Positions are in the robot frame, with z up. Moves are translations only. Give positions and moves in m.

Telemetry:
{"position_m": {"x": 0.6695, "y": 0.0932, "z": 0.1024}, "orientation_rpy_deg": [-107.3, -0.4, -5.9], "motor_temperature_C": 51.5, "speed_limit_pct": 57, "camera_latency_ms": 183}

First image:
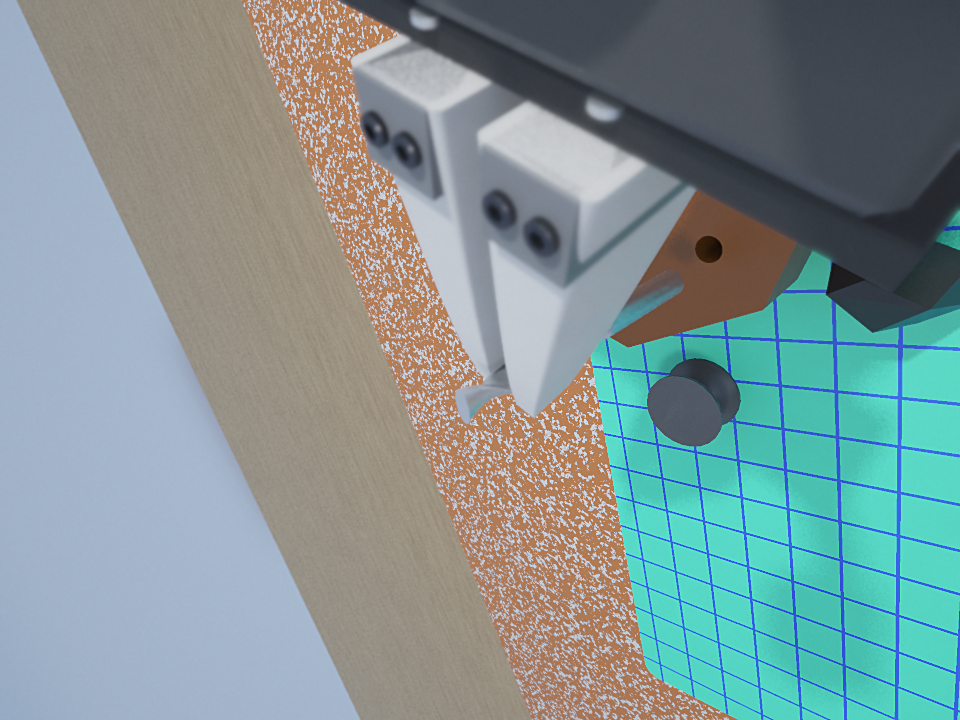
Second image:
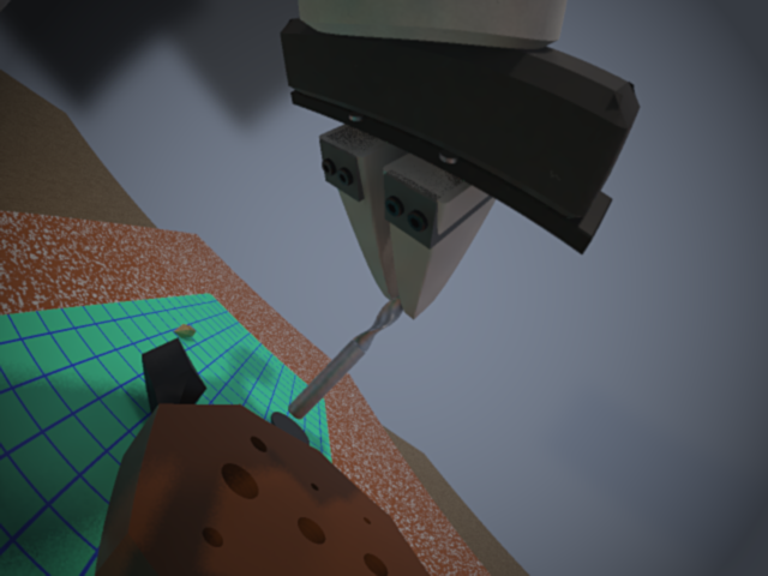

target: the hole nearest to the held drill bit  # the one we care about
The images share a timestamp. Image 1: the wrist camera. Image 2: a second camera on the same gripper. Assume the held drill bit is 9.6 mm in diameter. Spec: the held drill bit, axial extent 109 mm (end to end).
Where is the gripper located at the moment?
{"x": 0.6695, "y": 0.0932, "z": 0.1024}
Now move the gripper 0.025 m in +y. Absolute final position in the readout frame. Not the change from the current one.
{"x": 0.6695, "y": 0.1182, "z": 0.1024}
